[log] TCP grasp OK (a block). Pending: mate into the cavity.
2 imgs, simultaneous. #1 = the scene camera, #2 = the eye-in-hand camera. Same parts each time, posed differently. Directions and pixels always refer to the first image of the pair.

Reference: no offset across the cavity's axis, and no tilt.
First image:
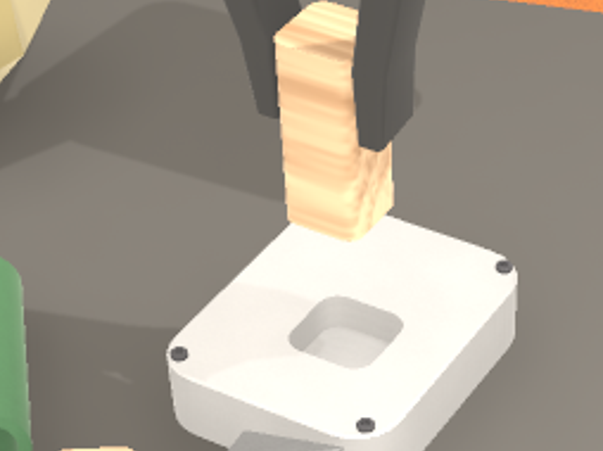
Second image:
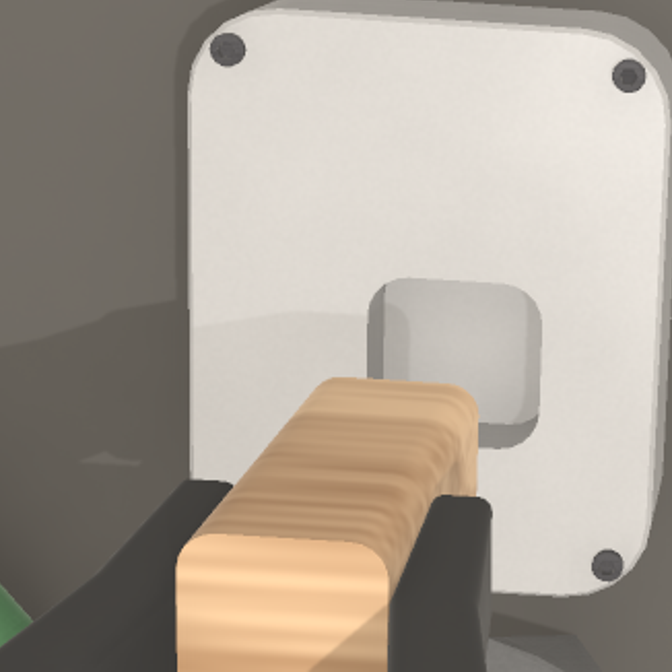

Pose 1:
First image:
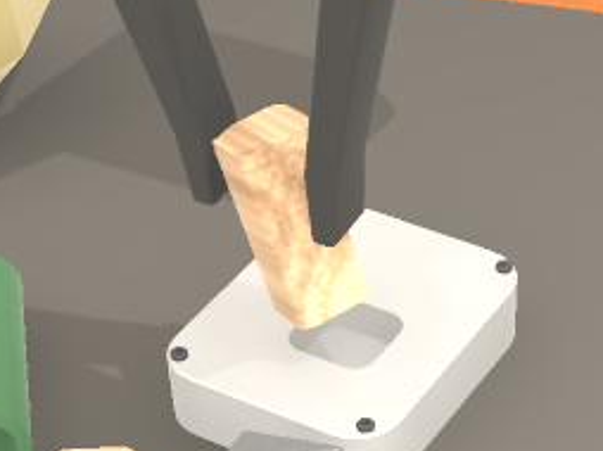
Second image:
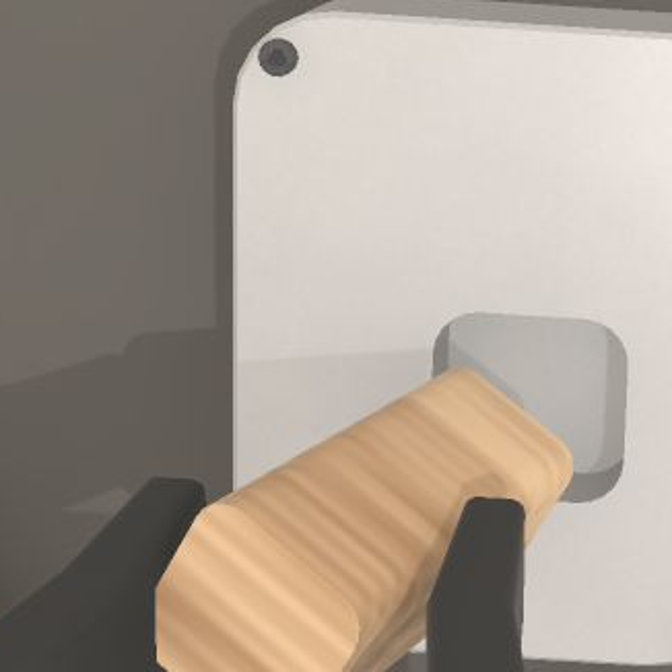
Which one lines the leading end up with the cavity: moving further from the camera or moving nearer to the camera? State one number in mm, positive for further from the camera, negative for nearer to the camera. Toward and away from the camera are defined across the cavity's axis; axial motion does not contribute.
+1

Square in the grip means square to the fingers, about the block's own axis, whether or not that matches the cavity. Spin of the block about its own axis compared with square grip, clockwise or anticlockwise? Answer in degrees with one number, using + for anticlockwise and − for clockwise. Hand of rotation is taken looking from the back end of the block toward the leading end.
-30

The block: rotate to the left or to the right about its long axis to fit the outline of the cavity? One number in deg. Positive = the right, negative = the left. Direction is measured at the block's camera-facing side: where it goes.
+30

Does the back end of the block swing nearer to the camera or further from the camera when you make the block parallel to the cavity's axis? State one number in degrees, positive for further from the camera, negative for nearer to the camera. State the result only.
-10

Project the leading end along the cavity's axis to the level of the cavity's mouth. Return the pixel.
(323, 335)
